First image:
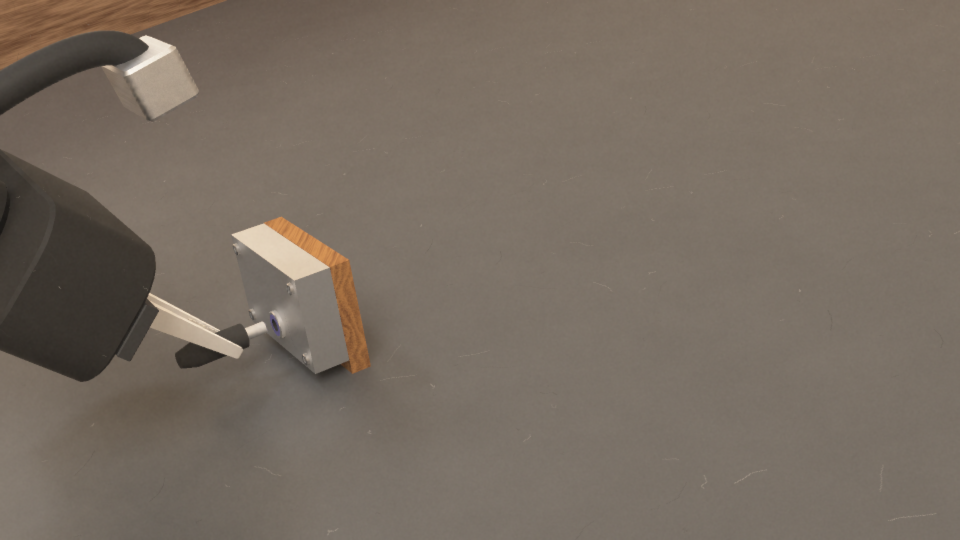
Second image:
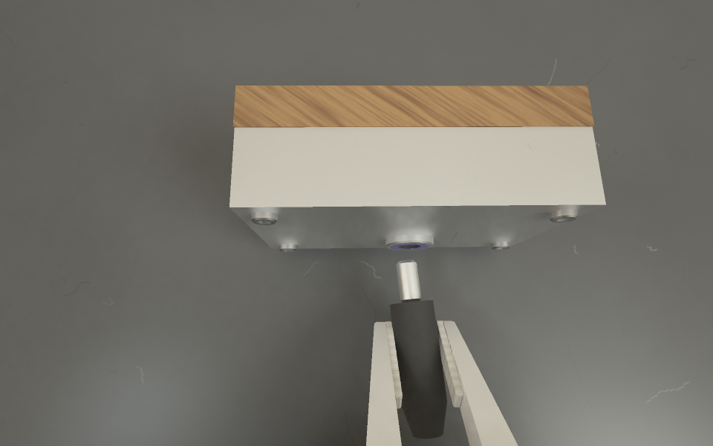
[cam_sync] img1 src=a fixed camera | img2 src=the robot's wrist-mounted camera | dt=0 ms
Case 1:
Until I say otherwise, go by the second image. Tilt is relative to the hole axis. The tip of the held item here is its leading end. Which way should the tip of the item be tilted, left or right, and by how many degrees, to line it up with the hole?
Right, 5 degrees

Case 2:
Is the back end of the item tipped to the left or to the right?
right

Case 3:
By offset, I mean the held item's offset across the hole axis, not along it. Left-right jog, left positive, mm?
-1.1 mm

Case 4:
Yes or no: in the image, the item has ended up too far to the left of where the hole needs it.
Yes
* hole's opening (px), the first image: (274, 325)
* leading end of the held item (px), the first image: (265, 326)
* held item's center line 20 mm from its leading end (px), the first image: (225, 342)
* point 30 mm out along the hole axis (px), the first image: (212, 349)
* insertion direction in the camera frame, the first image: [0.84, -0.33, 0.43]
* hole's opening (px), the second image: (409, 246)
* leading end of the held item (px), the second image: (405, 261)
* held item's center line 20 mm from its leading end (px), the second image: (415, 338)
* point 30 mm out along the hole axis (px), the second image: (415, 363)
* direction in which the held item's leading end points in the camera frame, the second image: [-0.09, -0.96, 0.26]
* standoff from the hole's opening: 4.0 mm
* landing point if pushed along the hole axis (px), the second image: (405, 246)
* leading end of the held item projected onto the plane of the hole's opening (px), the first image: (273, 323)
